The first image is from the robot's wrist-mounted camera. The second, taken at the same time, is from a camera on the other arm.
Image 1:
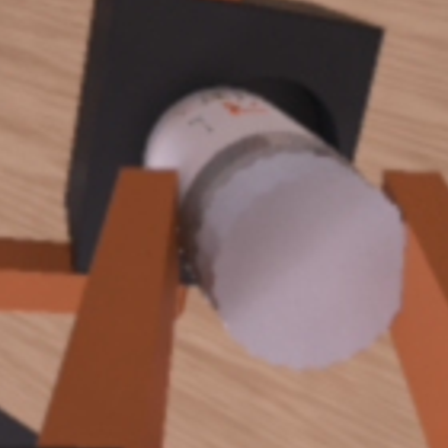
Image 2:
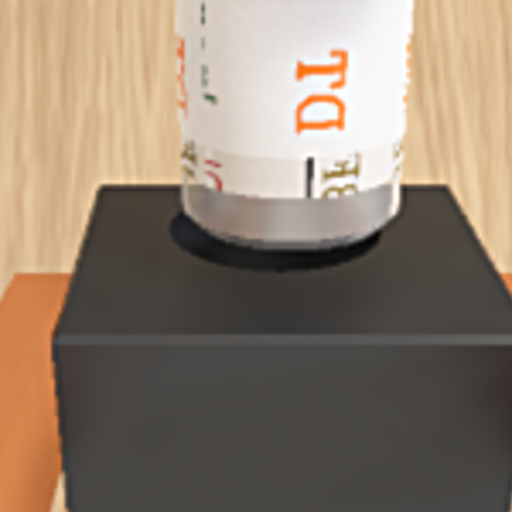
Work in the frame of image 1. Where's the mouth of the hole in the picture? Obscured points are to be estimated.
x=263, y=154
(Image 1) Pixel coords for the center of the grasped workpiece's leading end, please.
x=218, y=161
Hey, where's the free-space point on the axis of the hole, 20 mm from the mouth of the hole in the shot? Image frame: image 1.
x=287, y=180
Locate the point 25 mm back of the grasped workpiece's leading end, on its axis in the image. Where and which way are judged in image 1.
x=247, y=195
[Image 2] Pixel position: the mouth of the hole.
x=274, y=227
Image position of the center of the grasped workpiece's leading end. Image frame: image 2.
x=289, y=214
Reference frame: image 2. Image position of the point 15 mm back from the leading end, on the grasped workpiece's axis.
x=291, y=110
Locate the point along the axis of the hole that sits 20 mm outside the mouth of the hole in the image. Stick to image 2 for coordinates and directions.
x=278, y=100
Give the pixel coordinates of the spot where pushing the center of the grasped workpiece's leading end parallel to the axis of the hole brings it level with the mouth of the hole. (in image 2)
x=288, y=255
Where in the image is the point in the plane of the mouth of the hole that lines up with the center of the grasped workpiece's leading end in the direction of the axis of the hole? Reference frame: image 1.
x=212, y=153
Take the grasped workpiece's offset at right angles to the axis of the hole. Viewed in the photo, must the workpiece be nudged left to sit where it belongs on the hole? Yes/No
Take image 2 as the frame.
Yes
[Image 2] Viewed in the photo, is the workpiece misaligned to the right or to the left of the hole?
Right
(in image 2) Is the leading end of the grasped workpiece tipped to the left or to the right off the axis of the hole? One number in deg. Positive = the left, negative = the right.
-1.2
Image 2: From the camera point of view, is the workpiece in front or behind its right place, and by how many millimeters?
In front, 10.7 mm
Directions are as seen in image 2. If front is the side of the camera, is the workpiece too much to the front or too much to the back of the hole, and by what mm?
Too much to the front, 10.7 mm.
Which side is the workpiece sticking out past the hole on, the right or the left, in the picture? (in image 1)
left
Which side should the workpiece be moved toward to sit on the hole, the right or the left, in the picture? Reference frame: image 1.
right
